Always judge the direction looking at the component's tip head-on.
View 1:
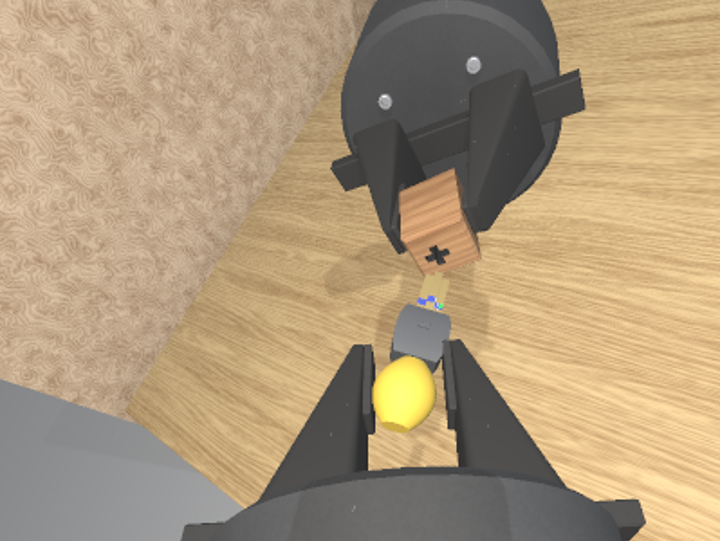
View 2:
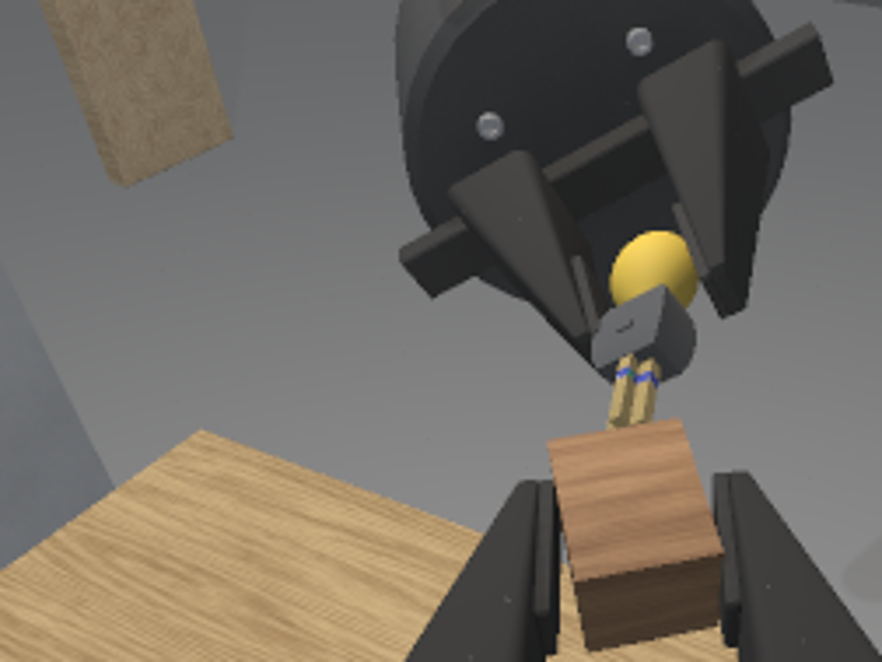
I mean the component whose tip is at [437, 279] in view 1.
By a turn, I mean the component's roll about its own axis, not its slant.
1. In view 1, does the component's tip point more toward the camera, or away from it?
Away

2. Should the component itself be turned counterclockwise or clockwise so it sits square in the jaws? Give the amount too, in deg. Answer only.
Clockwise, 10°
